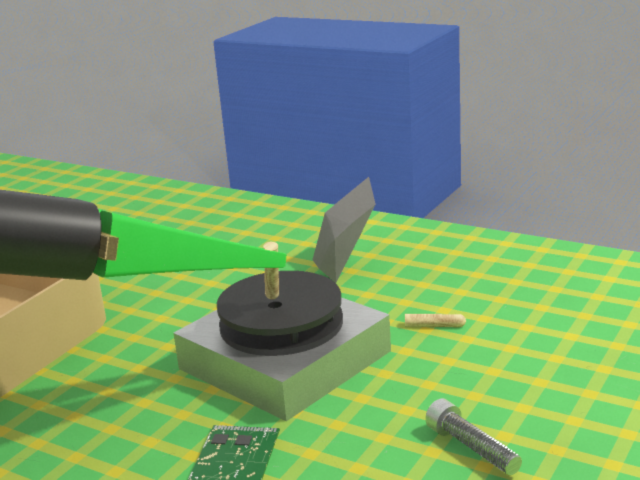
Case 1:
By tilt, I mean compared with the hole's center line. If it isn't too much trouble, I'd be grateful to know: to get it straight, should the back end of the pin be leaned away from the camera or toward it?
Away
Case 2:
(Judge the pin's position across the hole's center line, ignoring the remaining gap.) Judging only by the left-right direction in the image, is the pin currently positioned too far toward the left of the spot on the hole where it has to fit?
Yes
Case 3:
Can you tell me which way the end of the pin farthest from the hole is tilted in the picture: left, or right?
Right
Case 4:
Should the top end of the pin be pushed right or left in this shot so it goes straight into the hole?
Left.
